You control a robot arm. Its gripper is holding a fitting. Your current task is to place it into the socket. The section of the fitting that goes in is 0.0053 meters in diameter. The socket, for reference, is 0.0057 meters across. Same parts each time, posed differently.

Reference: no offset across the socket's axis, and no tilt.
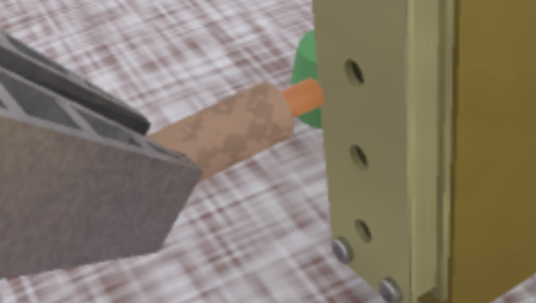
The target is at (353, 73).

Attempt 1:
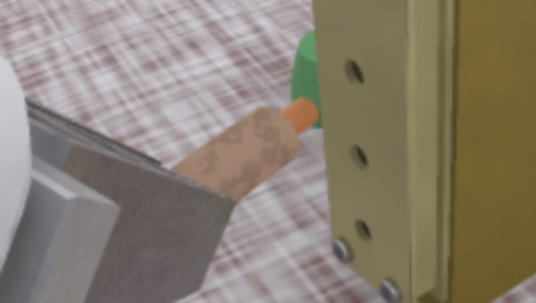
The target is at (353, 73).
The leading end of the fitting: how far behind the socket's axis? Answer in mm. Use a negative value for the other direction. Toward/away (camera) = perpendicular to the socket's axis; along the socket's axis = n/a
1.7
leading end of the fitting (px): (307, 110)
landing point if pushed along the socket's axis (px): (355, 87)

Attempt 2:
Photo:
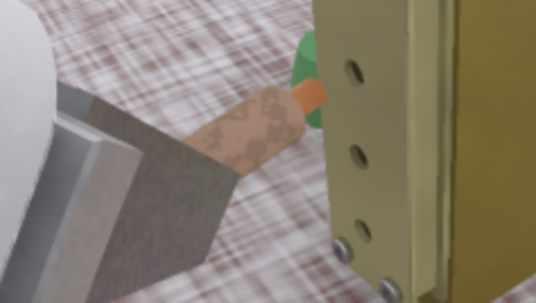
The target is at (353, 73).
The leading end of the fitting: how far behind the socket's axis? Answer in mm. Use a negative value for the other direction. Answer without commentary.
1.4
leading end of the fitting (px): (316, 90)
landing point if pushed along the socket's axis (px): (350, 74)

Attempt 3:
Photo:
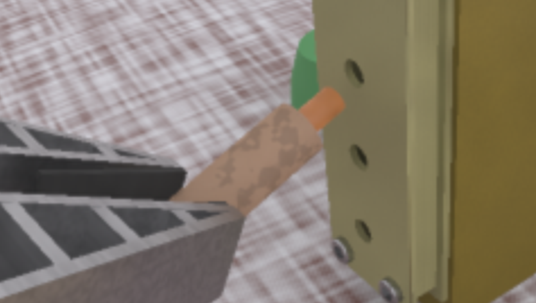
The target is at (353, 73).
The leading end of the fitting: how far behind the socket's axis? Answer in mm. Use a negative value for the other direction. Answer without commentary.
2.4
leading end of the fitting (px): (335, 97)
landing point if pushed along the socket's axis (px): (353, 89)

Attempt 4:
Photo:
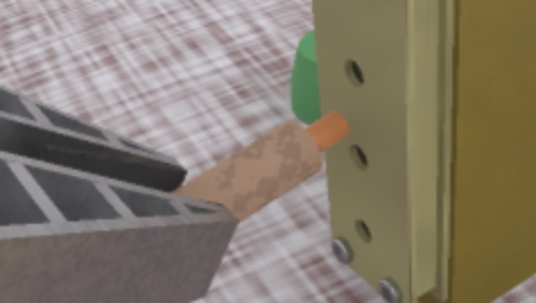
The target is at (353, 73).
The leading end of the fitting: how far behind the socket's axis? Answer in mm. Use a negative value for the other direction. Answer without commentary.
6.2
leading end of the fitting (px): (340, 122)
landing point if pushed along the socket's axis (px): (355, 115)

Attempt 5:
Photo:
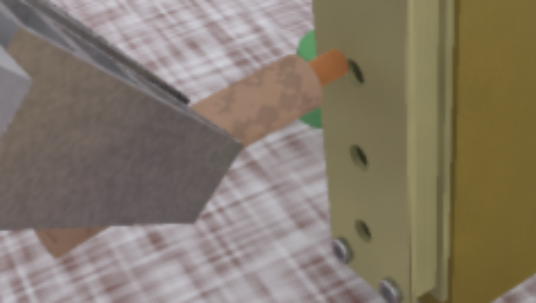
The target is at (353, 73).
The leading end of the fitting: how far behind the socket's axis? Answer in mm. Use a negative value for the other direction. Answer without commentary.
2.4
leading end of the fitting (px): (339, 61)
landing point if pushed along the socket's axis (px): (341, 60)

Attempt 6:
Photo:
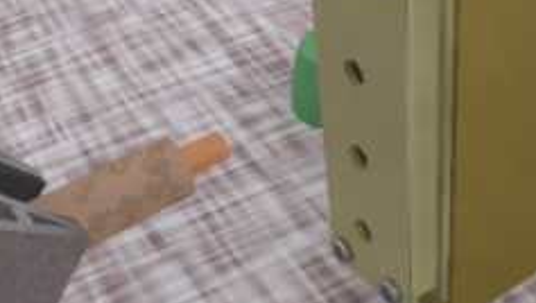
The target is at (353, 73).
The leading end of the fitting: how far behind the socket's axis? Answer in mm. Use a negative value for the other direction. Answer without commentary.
-0.6
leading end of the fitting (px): (221, 144)
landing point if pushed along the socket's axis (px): (358, 79)
